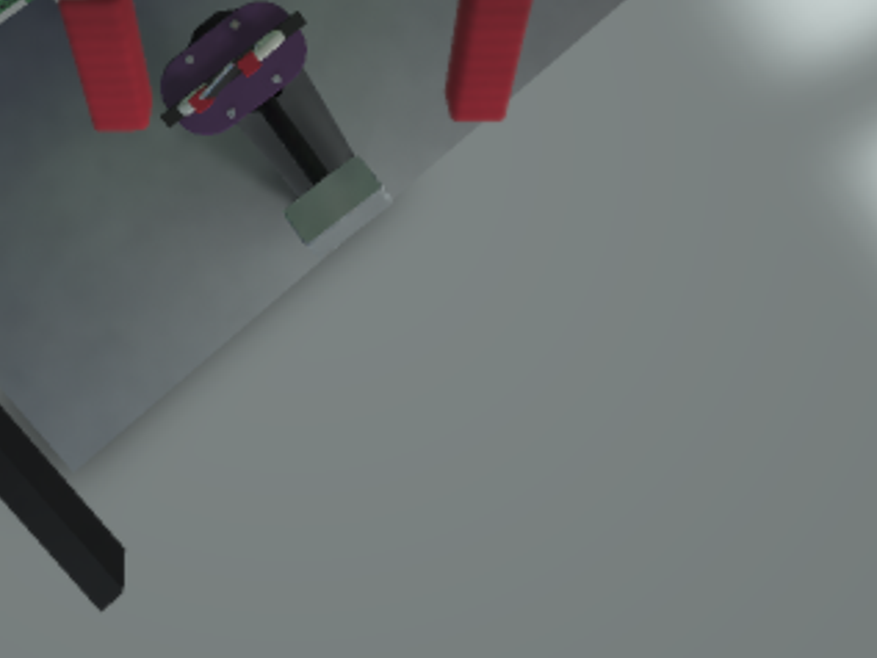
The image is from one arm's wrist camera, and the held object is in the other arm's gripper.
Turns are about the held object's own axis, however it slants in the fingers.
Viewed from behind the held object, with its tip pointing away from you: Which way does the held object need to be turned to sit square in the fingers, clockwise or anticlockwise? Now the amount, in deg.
anticlockwise, 11°
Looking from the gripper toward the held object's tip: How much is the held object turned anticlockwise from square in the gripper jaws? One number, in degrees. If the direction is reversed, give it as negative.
-11
